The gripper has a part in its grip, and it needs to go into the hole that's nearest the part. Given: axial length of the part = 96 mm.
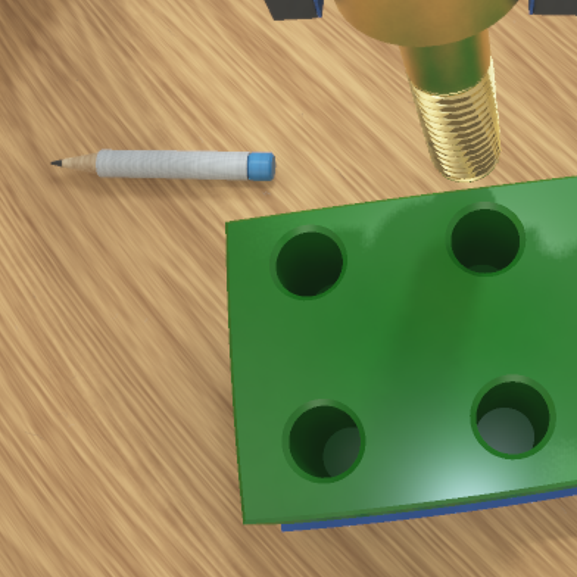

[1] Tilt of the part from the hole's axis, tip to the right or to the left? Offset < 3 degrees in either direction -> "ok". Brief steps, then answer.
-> Tip at (465, 152)
50 mm back along its center line: (445, 46)
If it were straight, that would be at (465, 45)
The difference has a component of 19.9 px to the left
At about 4.61 px/mm, that's 19.9 / 4.61 = 4.3 mm
Its tail end leans asin(4.3 / 50) = 5° that way, so its tip points to the right
=> right
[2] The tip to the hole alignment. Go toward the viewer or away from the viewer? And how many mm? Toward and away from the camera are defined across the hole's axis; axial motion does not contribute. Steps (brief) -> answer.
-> Tip at (465, 152), hole at (485, 238)
Gap along the axis ≈ 25.9 mm
Pushed straight in, it lands at (466, 191)
Its miss has a component of 46.7 px away from the viewer
Scale that way ≈ 3.03 px/mm
Offset = 46.7 / 3.03 = 15.4 mm
=> 15.4 mm toward
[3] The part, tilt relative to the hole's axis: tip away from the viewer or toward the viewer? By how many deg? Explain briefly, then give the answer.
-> Tip at (465, 152)
50 mm back along its center line: (445, 46)
If it were straight, that would be at (465, 45)
The difference has a component of 1.0 px toward the viewer
At about 3.68 px/mm, that's 1.0 / 3.68 = 0.3 mm
Its tail end leans asin(0.3 / 50) = 0° that way
=> 0 degrees
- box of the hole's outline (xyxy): [450, 206, 520, 271]
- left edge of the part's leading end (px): (433, 152)
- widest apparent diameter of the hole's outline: 69 px
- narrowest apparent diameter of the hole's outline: 64 px
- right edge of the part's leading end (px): (498, 151)
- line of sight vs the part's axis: 28 degrees
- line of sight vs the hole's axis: 21 degrees
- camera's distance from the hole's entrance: 22.4 cm
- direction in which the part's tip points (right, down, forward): [0.08, 0.33, 0.94]
